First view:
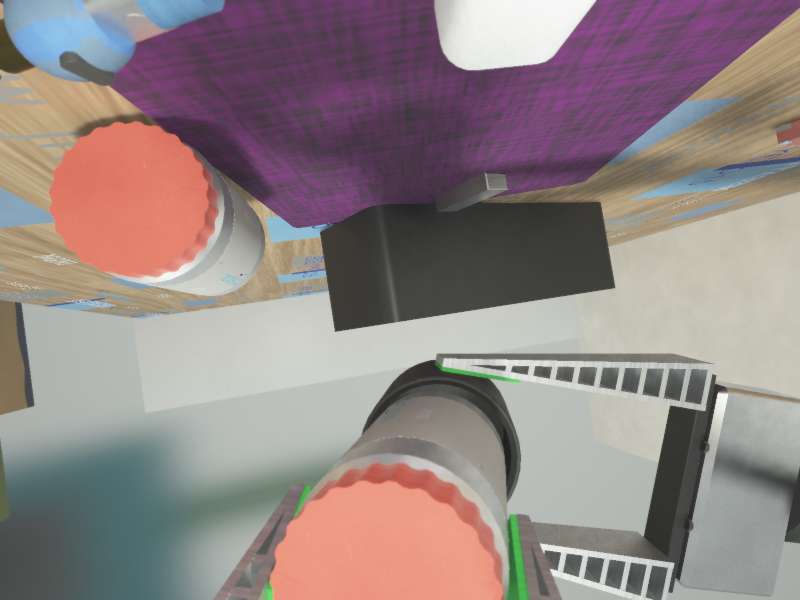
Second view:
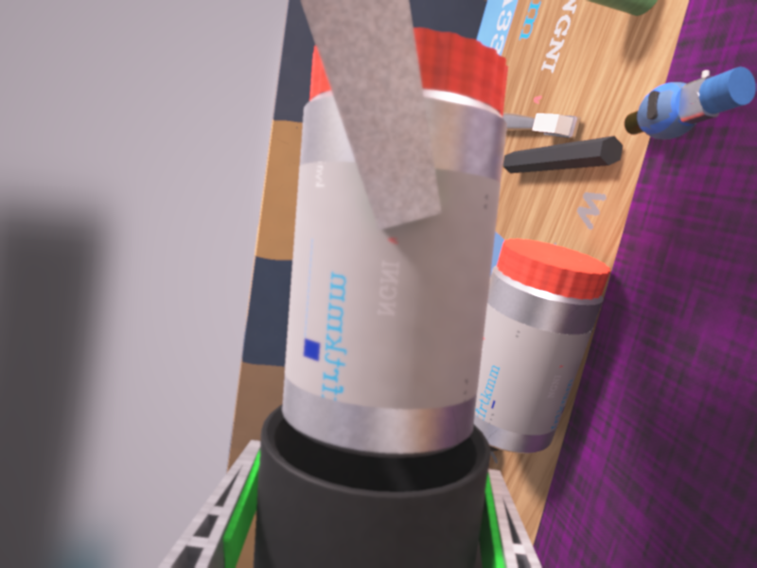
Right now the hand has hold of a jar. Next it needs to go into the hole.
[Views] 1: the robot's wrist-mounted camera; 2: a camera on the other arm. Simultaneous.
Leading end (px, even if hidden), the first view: (434,458)
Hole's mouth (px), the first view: (438,456)
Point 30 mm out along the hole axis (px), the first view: (434,485)
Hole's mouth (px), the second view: (376,430)
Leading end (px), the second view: (377,418)
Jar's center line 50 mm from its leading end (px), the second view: (394,236)
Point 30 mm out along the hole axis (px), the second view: (387,323)
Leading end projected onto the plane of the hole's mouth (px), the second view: (376,428)
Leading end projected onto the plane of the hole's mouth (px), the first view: (435,456)

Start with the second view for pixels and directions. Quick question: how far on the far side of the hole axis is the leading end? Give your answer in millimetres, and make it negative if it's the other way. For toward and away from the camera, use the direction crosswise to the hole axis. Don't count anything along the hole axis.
1.3

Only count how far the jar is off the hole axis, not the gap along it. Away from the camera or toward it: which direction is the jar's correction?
Toward the camera.

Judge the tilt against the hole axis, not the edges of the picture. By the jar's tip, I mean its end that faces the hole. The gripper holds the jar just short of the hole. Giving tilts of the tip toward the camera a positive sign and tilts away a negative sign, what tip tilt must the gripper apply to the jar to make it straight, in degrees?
-4°

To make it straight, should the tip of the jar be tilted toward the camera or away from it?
The tip should be tilted 4° away from the camera.
